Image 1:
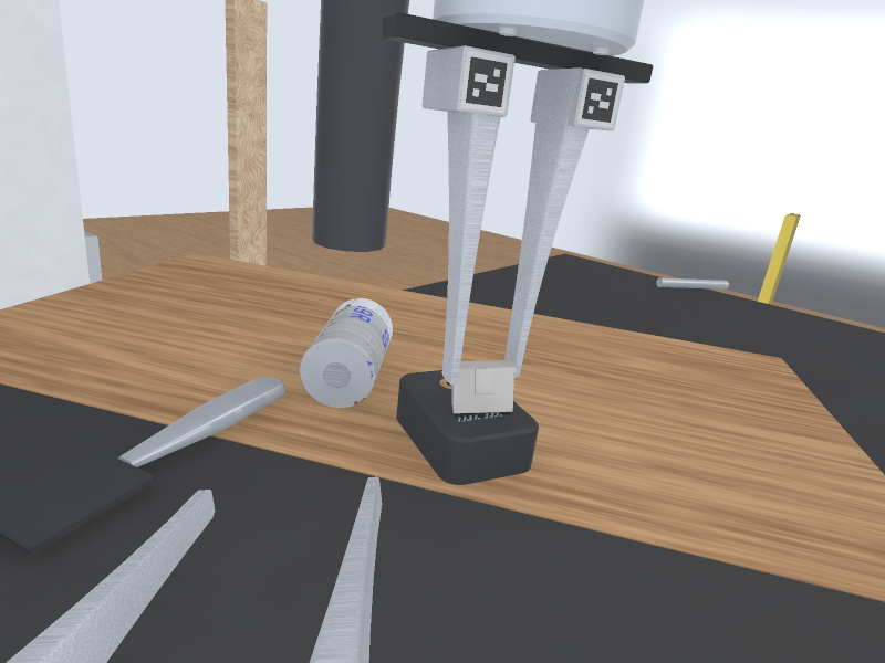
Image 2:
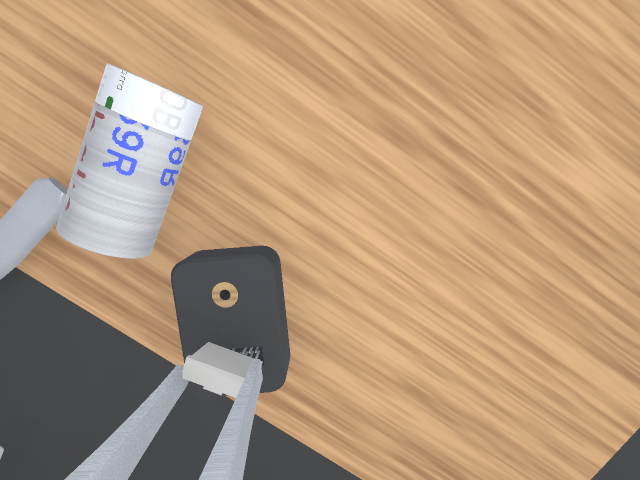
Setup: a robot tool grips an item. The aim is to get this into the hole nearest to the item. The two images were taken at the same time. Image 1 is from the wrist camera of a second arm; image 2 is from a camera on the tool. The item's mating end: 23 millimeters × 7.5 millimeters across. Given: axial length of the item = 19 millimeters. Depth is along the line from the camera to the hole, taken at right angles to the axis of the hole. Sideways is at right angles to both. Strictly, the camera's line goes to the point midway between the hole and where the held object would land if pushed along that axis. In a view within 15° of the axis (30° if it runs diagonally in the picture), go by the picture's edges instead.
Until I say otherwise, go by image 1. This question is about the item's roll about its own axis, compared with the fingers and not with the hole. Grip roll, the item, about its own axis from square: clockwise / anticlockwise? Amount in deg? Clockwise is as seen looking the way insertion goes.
Clockwise, 23 degrees

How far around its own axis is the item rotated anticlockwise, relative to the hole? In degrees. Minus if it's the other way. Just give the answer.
-23

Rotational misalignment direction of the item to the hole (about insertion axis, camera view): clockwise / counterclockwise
clockwise

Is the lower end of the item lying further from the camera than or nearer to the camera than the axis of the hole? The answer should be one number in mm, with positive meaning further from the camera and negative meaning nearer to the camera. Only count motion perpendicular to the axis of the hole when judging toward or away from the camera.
0

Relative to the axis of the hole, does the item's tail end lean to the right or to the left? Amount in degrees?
Left, 7 degrees
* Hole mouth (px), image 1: (481, 413)
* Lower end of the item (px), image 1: (482, 409)
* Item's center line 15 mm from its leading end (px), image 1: (482, 373)
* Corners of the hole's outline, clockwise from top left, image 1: (449, 411), (501, 404), (512, 414), (459, 422)
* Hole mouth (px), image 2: (233, 358)
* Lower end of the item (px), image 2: (233, 360)
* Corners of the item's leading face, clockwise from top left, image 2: (208, 341), (263, 361), (257, 378), (203, 358)
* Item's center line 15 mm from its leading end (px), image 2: (219, 375)
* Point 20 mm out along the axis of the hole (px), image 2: (220, 384)
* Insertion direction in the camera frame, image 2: [0.00, -0.19, 0.98]
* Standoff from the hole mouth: 2 mm
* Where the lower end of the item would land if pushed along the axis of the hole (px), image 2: (234, 358)
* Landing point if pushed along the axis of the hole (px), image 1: (481, 412)

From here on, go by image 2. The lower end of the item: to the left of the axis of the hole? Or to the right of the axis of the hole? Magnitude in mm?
0 mm

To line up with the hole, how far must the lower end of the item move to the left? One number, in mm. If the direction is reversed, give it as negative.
0
